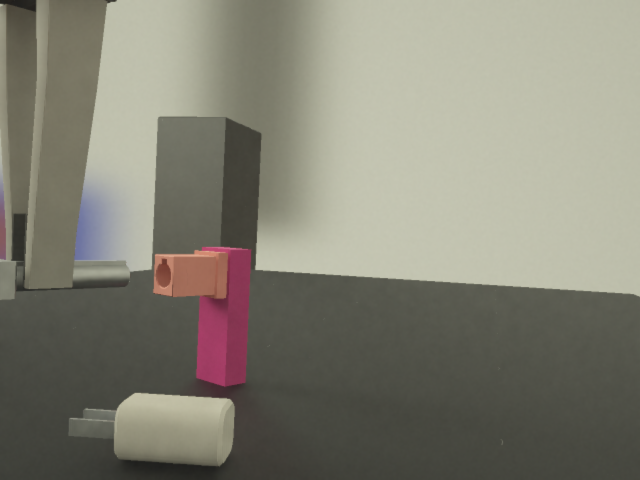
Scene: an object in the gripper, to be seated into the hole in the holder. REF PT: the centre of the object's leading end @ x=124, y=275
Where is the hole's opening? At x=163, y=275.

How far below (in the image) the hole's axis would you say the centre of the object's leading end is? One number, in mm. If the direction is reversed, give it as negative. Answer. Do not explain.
0

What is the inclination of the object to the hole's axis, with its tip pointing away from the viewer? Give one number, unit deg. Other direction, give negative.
-0.1

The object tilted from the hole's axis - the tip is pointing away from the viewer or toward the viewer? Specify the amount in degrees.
0.1° toward

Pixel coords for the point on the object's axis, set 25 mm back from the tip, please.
x=76, y=276

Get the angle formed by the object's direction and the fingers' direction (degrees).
90.1

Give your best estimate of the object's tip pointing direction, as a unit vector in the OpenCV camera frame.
[0.67, 0.02, 0.74]

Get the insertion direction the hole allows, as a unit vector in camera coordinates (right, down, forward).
[0.67, 0.02, 0.74]

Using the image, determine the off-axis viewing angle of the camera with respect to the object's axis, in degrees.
58.8

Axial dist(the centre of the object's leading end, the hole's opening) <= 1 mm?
No

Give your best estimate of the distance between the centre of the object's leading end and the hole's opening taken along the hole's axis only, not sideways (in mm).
23

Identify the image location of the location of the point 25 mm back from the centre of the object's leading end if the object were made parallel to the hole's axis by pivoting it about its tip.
x=76, y=276

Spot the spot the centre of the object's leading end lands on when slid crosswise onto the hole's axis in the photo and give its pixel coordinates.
x=124, y=276
